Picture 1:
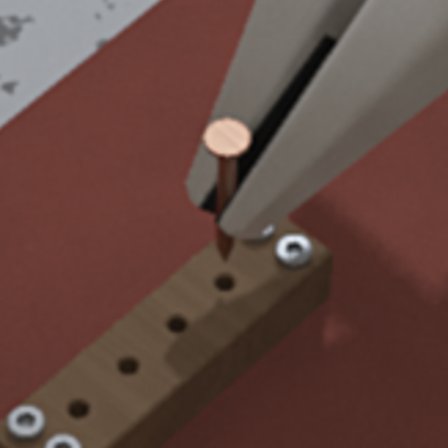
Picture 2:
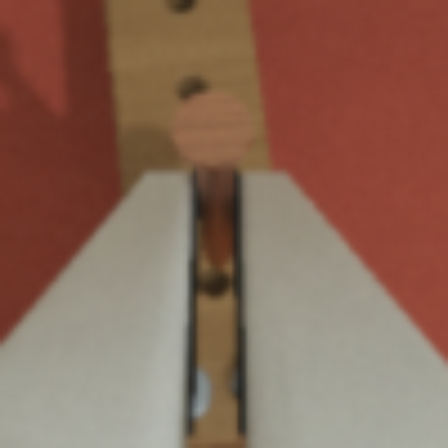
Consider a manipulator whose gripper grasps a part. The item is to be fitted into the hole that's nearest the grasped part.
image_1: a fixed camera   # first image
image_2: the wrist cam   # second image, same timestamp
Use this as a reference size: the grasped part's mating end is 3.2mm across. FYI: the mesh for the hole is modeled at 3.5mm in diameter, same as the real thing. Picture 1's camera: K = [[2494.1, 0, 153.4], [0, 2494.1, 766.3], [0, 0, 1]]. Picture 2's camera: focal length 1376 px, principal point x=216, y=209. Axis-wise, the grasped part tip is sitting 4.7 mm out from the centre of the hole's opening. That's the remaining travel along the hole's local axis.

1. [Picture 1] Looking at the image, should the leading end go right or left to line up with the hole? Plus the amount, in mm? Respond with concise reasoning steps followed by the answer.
Leading end at x=224, y=261, hole at x=224, y=282
Gap along the axis ≈ 4.7 mm
Pushed straight in, it lands at x=224, y=279
Its miss has a component of 0.3 px left
Scale that way ≈ 5.84 px/mm
Offset = 0.3 / 5.84 = 0.1 mm
Answer: 0.1 mm right
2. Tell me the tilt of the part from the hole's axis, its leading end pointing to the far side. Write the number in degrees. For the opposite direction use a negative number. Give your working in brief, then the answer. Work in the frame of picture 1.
If it were straight, the part would be seen about 39° from end-on
It's seen about 37° from end-on
Its upper end leans 39 - 37 = 2° to the near side, so its leading end points to the far side
Answer: +2
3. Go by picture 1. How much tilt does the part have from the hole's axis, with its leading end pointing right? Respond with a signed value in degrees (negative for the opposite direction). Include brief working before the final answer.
Leading end at x=224, y=261
30 mm back along its center line: x=226, y=145
If it were straight, that would be at x=227, y=141
The difference has a component of 0.1 px left
At about 6.29 px/mm, that's 0.1 / 6.29 = 0.0 mm
Its upper end leans asin(0.0 / 30) = 0° that way
Answer: 0
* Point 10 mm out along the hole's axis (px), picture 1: x=225, y=244
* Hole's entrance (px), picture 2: x=214, y=280
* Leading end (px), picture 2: x=219, y=269
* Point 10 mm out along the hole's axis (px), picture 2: x=214, y=246
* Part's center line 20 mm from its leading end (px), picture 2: x=215, y=188
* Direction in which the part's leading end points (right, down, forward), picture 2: [0.02, 0.41, 0.91]
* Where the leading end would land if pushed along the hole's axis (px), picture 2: x=219, y=284
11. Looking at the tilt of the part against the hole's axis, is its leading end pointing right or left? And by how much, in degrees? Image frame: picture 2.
1° right
